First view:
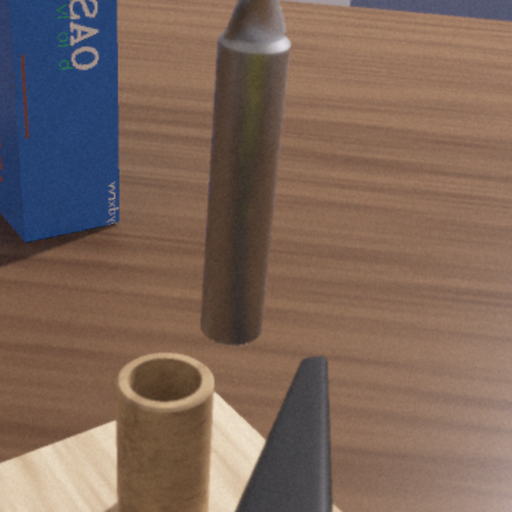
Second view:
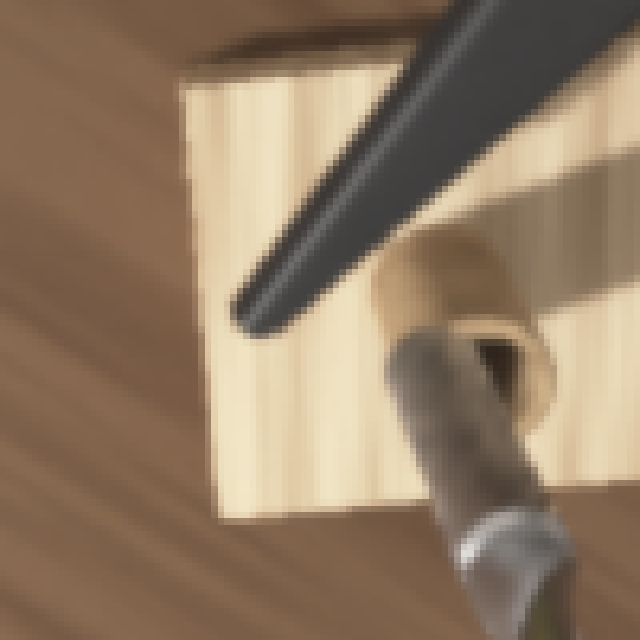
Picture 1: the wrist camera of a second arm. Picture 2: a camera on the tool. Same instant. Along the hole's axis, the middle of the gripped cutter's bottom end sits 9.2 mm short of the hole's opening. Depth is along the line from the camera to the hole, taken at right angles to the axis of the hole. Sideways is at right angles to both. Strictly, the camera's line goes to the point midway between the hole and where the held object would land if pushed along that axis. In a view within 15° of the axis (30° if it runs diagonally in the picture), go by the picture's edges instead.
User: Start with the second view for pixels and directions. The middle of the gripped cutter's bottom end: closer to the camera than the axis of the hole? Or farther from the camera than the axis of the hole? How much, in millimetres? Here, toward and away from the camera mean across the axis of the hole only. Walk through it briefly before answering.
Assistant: The second view: leading end at (430, 366), hole at (481, 387)
The first view: leading end at (230, 331), hole at (165, 379)
Let g be the gap along the axis, d the offset away from the second view's camera, and s the offset to the right in the second view
s ≈ -3.2 mm
In the second view it looks -3.1 mm out along the axis: 0.43 g + 0.9 d + 0.02 s = -3.1
In the first view it looks 5.9 mm out along the axis: 0.81 g + 0.38 d - 0.45 s = 5.9
Solving: g = 9.1 mm, d = -7.7 mm
Final answer: closer, 7.7 mm
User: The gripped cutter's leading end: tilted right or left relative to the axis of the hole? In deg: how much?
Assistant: left, 1 degree
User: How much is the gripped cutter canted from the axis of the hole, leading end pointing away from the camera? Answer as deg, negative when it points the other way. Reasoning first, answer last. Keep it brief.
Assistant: Leading end at (430, 366)
30 mm back along its center line: (497, 516)
If it were straight, that would be at (495, 533)
The difference has a component of 14.8 px closer to the camera
At about 12.66 px/mm, that's 14.8 / 12.66 = 1.2 mm
Its tail end leans asin(1.2 / 30) = 2° that way, so its leading end points farther from the camera
Final answer: 2
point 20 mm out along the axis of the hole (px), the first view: (167, 244)
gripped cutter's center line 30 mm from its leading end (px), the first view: (248, 107)
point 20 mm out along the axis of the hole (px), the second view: (525, 488)
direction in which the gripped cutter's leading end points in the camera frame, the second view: [0.03, -0.40, 0.92]
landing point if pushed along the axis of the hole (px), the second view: (413, 324)
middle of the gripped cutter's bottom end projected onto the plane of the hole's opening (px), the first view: (227, 391)
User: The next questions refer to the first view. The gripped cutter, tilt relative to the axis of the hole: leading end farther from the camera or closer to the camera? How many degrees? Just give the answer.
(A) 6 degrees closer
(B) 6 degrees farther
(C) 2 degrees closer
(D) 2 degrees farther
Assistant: D
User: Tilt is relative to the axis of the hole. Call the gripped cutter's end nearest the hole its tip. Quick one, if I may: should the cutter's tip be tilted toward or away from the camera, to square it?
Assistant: Toward
